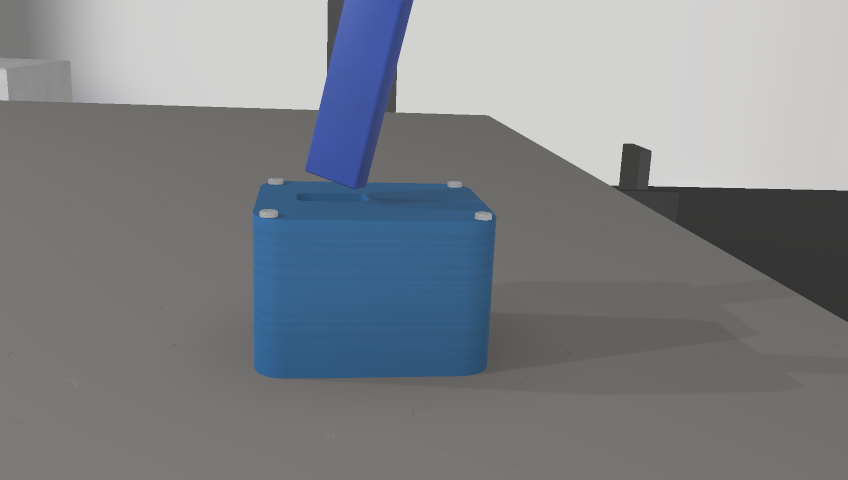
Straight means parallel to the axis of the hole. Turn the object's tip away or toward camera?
toward
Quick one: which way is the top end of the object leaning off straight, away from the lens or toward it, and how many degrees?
Toward the lens, 3°
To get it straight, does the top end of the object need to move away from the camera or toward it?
Away
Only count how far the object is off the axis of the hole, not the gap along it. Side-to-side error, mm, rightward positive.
0.8 mm
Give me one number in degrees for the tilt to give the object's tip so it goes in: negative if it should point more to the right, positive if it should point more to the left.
-12°
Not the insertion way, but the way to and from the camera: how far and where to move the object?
5.2 mm farther from the camera
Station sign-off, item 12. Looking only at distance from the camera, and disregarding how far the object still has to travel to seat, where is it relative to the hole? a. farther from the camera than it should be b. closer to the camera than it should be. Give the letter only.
b
